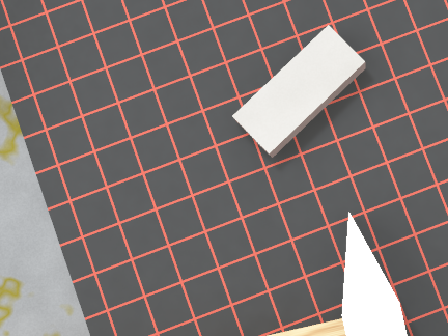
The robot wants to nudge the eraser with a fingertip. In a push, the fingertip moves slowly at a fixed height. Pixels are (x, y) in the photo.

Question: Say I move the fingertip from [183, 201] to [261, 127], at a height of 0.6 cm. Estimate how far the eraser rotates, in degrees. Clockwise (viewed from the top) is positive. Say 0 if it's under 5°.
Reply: 0
